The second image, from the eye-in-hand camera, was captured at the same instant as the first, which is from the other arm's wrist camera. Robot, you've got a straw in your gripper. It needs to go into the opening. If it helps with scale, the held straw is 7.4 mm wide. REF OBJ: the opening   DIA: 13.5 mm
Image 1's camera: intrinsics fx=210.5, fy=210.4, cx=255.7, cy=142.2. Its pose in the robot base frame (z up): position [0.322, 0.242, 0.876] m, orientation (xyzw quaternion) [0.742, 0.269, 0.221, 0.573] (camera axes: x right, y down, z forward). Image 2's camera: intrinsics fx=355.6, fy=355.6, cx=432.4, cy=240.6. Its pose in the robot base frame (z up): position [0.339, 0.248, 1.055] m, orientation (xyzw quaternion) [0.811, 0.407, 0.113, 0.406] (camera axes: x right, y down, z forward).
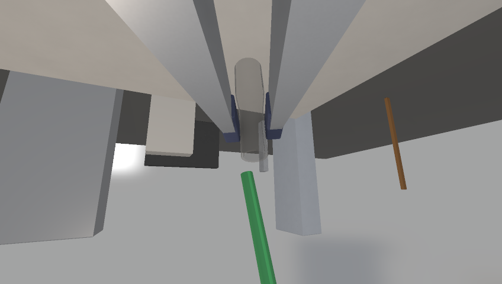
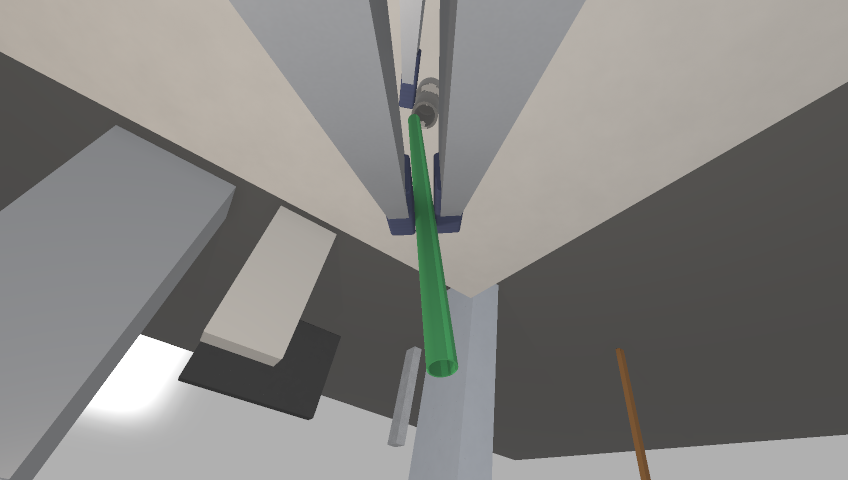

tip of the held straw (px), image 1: [246, 173]
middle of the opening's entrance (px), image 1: [254, 156]
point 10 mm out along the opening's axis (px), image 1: [255, 171]
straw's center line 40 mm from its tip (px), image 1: [261, 246]
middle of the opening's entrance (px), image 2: [424, 115]
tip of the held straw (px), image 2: [414, 120]
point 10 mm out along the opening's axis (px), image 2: [423, 119]
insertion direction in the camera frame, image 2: [0.04, -0.54, 0.84]
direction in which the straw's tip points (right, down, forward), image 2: [-0.08, -0.60, 0.79]
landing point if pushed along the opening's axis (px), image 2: [415, 115]
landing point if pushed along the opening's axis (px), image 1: [245, 157]
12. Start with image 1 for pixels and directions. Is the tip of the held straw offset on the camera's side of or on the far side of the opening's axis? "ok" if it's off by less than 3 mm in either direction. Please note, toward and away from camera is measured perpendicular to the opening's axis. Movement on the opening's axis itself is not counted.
ok
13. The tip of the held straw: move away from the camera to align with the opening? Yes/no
no
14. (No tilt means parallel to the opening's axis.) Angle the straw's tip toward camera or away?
away
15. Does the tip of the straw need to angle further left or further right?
Further right
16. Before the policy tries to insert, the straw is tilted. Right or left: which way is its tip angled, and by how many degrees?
Left, 8 degrees
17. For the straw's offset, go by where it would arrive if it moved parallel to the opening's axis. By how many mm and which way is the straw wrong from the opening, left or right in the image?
6 mm left
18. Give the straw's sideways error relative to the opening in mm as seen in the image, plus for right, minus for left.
-6 mm
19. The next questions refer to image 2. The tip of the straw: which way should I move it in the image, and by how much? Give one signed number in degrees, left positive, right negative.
-7°
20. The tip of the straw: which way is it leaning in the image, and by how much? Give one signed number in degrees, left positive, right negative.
7°
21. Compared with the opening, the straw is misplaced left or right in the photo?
Left
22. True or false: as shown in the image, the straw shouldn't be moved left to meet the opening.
True
